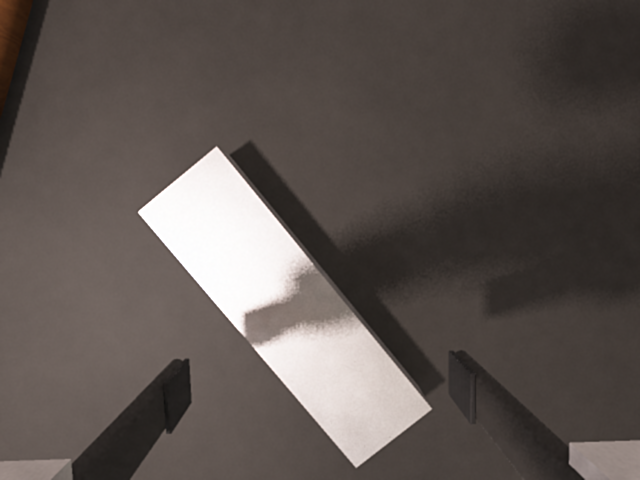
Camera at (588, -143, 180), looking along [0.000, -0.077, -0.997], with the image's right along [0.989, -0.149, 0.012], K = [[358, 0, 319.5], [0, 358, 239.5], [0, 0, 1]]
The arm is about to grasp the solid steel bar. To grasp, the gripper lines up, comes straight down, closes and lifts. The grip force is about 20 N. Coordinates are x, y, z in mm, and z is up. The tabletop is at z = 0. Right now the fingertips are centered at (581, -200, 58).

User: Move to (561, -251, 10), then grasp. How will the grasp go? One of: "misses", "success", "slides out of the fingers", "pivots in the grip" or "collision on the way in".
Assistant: collision on the way in

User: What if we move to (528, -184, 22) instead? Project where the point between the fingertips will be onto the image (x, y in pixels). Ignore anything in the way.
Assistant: (196, 323)

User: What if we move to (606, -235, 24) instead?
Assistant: (385, 406)

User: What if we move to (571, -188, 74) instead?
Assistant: (284, 367)
